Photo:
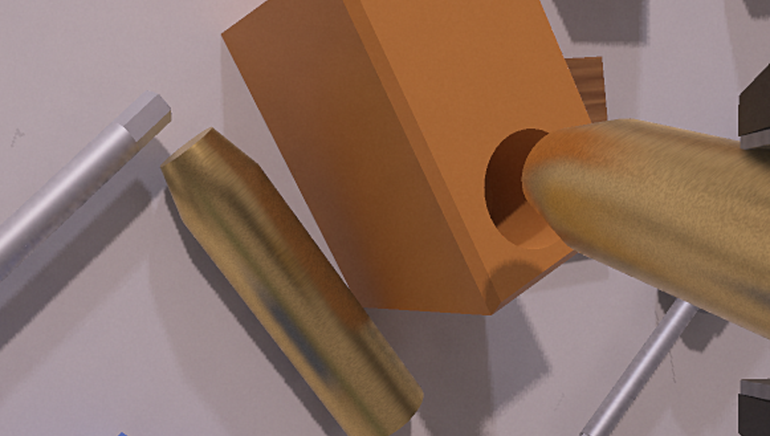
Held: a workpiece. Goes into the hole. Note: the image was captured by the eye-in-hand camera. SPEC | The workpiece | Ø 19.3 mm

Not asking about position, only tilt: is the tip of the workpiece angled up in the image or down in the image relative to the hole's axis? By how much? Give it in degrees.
17 degrees up
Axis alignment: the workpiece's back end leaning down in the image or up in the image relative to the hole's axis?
down
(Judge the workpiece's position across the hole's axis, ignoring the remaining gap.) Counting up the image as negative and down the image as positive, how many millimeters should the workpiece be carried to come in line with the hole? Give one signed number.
+2.1 mm
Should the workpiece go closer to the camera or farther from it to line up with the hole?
Farther
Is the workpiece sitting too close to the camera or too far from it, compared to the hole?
Too close
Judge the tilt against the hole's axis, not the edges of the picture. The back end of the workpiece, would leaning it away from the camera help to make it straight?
Yes
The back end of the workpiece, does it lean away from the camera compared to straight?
No
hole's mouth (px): [533, 189]
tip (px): [561, 171]
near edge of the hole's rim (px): [484, 196]
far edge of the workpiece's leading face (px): [599, 168]
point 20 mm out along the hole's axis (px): [623, 176]
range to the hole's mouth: 16.5 cm
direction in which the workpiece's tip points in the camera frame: [-0.24, -0.34, 0.91]
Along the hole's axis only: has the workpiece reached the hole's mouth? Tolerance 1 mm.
no
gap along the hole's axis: 22.1 mm
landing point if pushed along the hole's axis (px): [466, 186]
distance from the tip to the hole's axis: 14.5 mm
